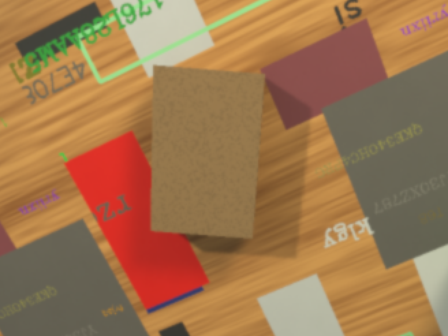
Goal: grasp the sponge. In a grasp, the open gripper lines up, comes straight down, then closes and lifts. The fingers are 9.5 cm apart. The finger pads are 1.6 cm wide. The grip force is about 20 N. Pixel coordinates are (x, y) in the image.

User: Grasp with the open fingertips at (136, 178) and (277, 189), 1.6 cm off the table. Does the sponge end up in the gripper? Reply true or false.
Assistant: true
